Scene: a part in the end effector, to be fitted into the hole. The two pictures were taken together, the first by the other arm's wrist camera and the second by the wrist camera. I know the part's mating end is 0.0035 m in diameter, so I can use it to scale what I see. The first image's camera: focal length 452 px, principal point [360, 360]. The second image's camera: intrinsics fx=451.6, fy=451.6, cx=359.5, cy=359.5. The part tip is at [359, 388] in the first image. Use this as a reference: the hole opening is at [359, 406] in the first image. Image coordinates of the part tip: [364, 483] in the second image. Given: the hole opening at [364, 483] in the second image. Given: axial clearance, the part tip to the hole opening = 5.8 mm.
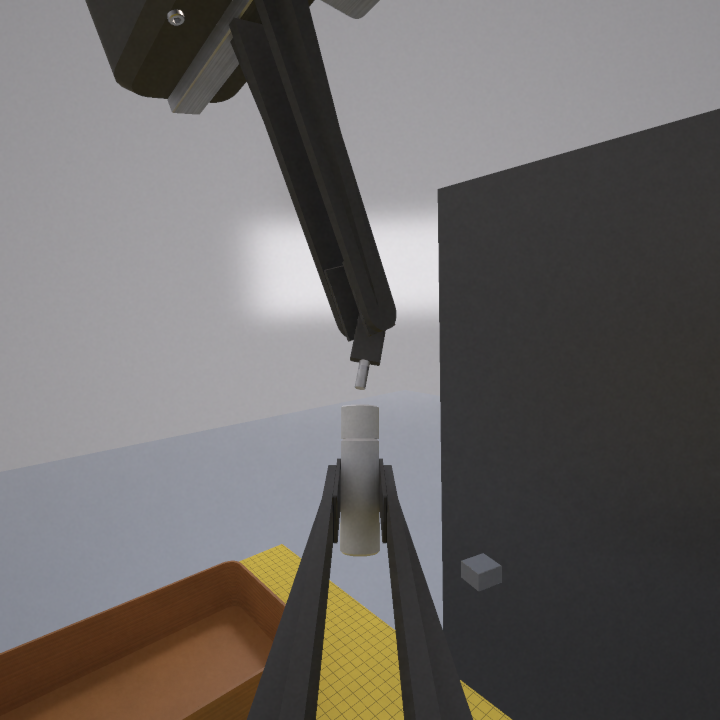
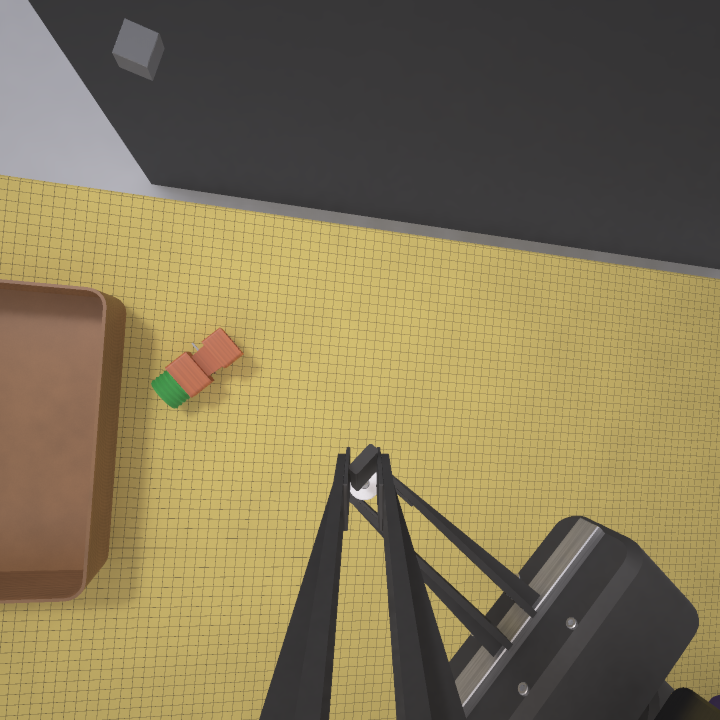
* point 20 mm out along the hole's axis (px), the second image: [364, 485]
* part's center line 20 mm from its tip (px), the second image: [363, 469]
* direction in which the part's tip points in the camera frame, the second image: [0.01, 0.47, 0.88]
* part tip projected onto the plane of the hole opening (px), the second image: [364, 483]
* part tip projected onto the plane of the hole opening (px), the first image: [359, 406]

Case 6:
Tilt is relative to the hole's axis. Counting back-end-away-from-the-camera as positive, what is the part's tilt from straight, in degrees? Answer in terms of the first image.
10 degrees

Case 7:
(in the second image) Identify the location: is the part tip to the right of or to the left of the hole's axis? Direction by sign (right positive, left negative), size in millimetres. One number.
-0.1
